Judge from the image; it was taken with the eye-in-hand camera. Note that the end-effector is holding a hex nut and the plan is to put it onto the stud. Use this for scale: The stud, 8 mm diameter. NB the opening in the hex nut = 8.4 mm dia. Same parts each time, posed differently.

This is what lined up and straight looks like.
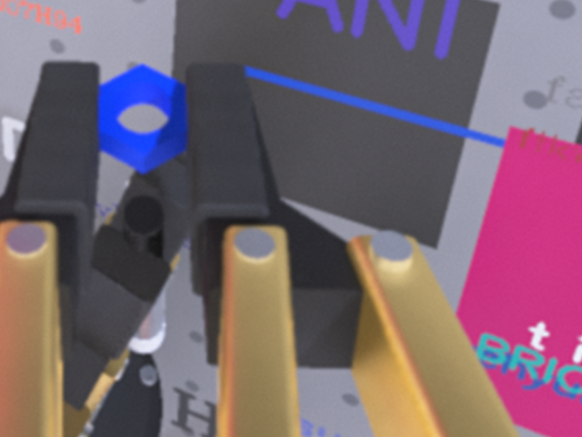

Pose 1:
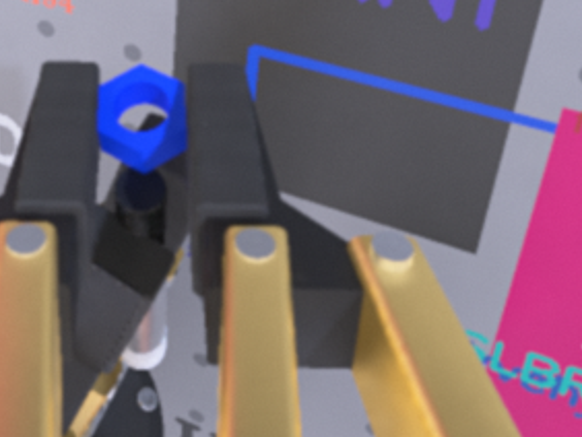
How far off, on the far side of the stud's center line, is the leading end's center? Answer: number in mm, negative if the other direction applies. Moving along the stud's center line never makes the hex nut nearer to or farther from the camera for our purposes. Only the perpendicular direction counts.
+9

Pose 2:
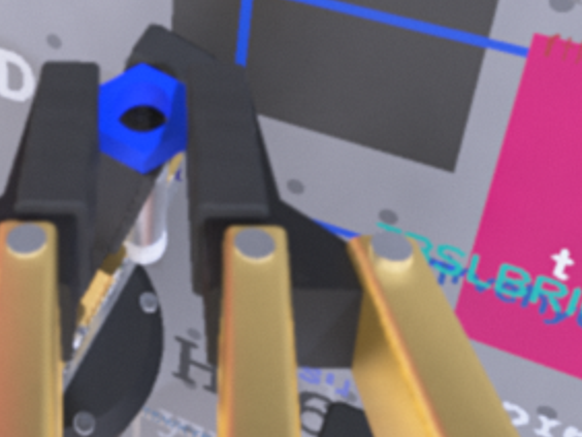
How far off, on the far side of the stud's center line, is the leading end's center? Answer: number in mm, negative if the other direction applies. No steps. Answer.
-11

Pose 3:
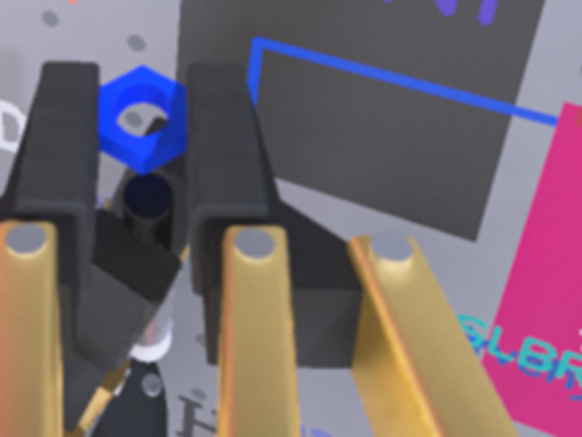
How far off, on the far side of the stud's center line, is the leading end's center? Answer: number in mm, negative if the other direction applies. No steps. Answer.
+10

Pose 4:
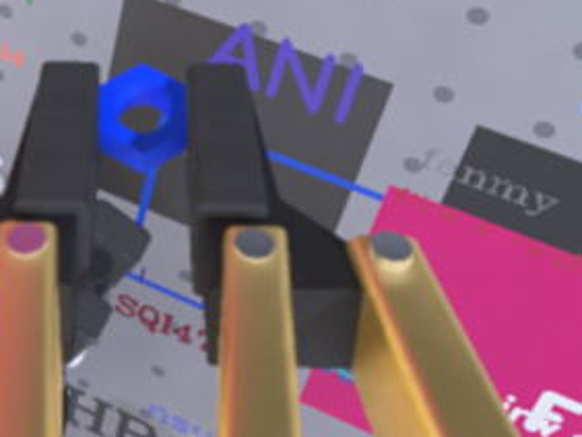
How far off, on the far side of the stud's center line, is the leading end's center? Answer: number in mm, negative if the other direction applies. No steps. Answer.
-2

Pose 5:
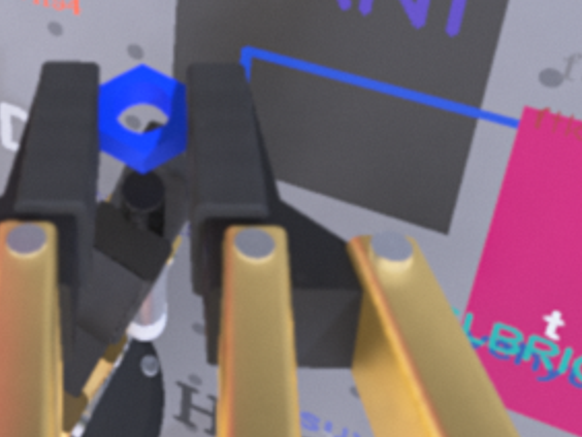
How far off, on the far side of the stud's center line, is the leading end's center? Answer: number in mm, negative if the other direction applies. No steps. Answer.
0

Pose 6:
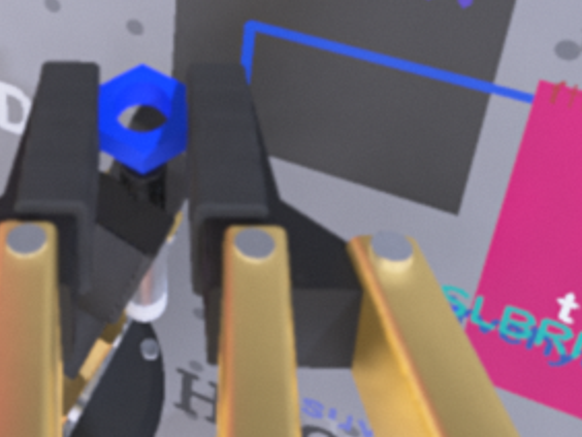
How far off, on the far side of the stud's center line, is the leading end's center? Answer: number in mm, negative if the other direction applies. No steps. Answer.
0

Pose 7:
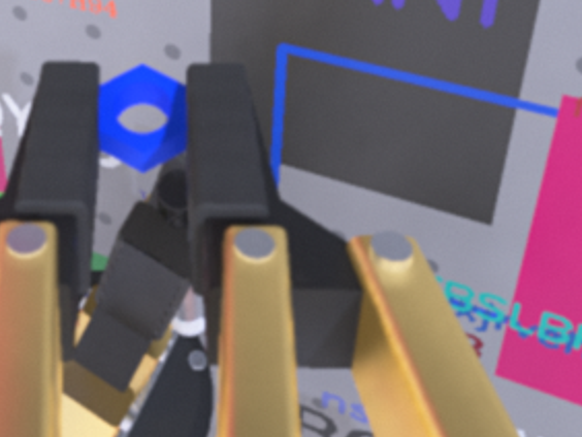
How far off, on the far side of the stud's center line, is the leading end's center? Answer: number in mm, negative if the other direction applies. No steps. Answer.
-1
